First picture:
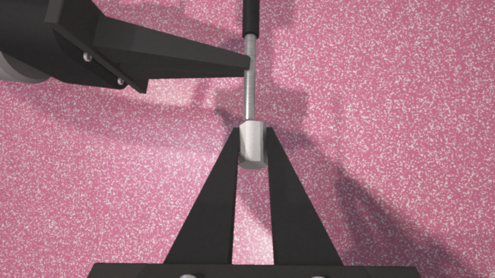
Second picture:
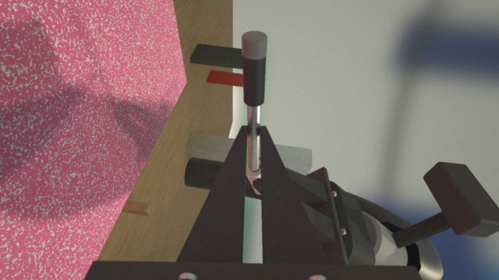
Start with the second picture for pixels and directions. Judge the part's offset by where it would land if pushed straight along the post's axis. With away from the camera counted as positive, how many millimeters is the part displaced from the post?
2.3 mm
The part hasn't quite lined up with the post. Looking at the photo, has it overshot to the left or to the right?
It has overshot to the right.
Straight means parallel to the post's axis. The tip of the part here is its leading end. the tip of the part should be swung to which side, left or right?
right
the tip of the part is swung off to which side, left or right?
left
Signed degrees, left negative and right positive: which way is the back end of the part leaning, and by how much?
+17°
